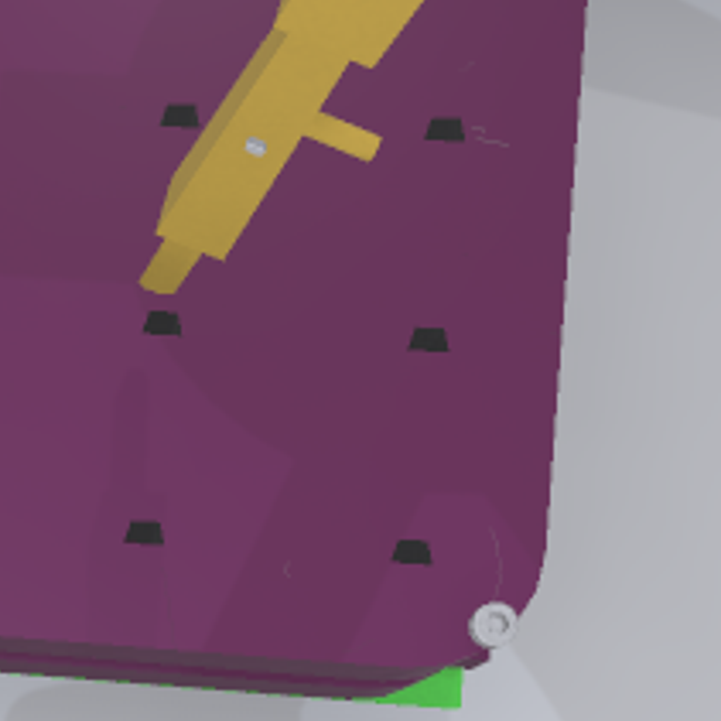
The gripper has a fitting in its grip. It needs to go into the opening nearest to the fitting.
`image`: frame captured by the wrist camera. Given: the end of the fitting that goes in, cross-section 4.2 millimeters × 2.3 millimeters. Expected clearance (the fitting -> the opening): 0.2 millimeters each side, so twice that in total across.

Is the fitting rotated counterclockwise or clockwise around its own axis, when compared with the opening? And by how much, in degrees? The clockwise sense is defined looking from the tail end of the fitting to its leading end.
clockwise, 12 deg
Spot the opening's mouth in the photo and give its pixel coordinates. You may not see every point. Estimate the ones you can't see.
(162, 323)
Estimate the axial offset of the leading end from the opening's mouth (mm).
5.7 mm
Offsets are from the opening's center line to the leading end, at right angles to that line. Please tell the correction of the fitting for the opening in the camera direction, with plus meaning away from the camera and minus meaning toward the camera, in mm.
-0.8 mm
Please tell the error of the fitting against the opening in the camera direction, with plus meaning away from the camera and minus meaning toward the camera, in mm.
+0.8 mm
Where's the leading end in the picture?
(153, 286)
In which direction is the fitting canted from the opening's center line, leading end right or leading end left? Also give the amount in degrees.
left, 11 deg
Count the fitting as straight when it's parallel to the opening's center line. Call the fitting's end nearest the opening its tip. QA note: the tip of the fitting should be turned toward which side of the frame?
Right
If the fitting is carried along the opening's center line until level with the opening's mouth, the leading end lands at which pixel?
(146, 311)
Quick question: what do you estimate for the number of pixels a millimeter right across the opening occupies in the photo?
8.5
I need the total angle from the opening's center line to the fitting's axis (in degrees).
11 deg
